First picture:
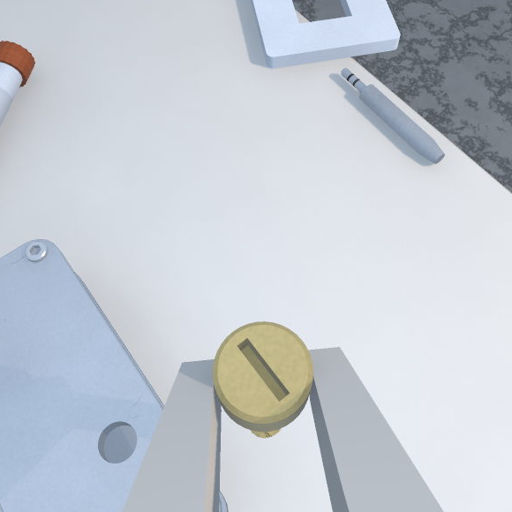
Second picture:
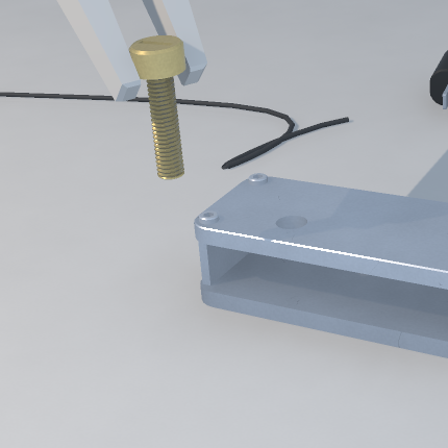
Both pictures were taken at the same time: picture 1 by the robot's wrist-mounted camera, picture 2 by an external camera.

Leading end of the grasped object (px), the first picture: [265, 418]
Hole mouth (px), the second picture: [291, 222]
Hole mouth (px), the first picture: [117, 442]
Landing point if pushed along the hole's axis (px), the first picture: [266, 437]
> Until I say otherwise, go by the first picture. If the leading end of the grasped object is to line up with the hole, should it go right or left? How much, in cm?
Left, 3.66 cm
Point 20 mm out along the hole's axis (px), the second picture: [287, 161]
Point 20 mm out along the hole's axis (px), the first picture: [95, 428]
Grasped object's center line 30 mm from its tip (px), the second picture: [159, 76]
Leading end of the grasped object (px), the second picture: [171, 174]
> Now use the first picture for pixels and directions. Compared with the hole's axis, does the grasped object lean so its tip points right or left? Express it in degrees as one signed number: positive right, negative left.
0
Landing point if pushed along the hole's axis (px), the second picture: [179, 251]
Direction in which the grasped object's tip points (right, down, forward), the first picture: [0.01, 0.52, 0.86]
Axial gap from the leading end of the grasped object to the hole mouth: 2.51 cm
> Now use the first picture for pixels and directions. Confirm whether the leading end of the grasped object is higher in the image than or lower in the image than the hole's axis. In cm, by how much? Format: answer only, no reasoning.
Higher, 0.10 cm
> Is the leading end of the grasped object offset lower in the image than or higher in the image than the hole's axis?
Higher
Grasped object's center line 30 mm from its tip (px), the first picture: [263, 384]
